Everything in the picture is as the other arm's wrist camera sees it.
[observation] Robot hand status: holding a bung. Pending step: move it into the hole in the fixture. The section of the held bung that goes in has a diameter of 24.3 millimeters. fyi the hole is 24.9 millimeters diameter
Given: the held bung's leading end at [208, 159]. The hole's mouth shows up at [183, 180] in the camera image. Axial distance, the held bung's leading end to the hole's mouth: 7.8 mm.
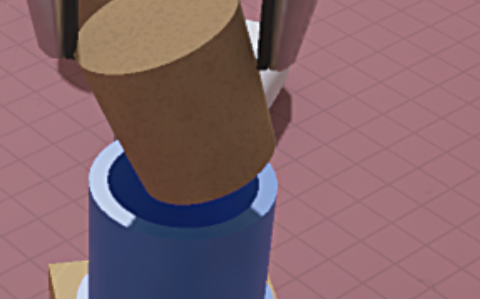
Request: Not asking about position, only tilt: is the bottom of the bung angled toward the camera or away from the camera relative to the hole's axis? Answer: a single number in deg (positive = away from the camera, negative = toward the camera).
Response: -1
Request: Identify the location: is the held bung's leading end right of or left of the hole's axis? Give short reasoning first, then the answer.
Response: Bottom at [208, 159], hole at [183, 180]
Gap along the axis ≈ 7.8 mm
Pushed straight in, it lands at [205, 198]
Its miss has a component of 23.8 px right
Scale that way ≈ 6.18 px/mm
Offset = 23.8 / 6.18 = 3.9 mm
So: Right
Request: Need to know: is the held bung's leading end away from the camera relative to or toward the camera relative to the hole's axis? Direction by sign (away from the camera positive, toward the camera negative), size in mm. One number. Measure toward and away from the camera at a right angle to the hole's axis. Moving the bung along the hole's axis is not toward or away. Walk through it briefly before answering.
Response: Bottom at [208, 159], hole at [183, 180]
Gap along the axis ≈ 7.8 mm
Pushed straight in, it lands at [205, 198]
Its miss has a component of 17.2 px toward the camera
Scale that way ≈ 3.74 px/mm
Offset = 17.2 / 3.74 = 4.6 mm
So: -4.6
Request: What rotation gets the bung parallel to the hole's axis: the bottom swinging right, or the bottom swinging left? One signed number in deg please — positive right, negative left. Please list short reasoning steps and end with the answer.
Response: Bottom at [208, 159]
20 mm back along its center line: [167, 55]
If it were straight, that would be at [216, 50]
The difference has a component of 48.7 px left
At about 6.72 px/mm, that's 48.7 / 6.72 = 7.2 mm
Its top leans asin(7.2 / 20) = 21° that way, so its bottom points right
So: -21
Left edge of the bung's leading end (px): [143, 176]
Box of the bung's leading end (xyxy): [143, 117, 275, 204]
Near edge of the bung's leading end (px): [206, 201]
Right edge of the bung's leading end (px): [275, 143]
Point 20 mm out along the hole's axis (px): [189, 76]
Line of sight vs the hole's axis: 53°
